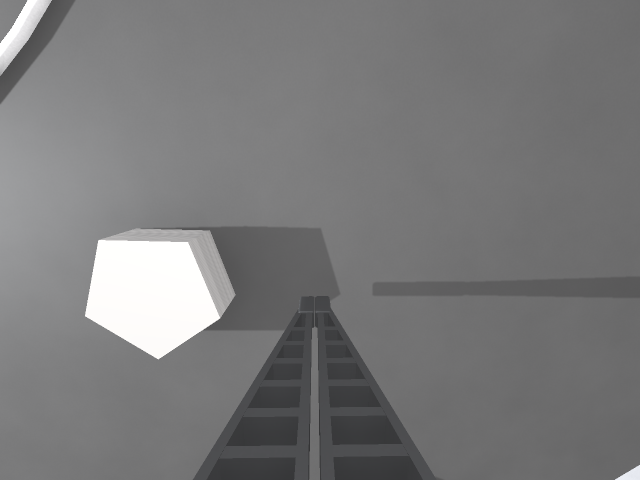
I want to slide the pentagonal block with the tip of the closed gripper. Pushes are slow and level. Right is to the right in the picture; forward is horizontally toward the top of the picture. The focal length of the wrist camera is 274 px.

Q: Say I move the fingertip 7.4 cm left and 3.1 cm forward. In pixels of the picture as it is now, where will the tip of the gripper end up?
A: (158, 244)

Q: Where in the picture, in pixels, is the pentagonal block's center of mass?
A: (165, 286)

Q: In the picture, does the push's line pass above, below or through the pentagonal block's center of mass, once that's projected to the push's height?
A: Above it

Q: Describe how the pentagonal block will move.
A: It slides, and turns counterclockwise by about 35° (seen from above).

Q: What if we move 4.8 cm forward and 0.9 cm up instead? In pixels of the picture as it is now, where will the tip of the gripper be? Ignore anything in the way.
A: (314, 210)

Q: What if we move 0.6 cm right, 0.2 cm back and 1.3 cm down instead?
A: (325, 296)

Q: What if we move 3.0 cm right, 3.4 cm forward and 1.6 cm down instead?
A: (370, 231)

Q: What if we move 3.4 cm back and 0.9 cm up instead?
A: (315, 373)
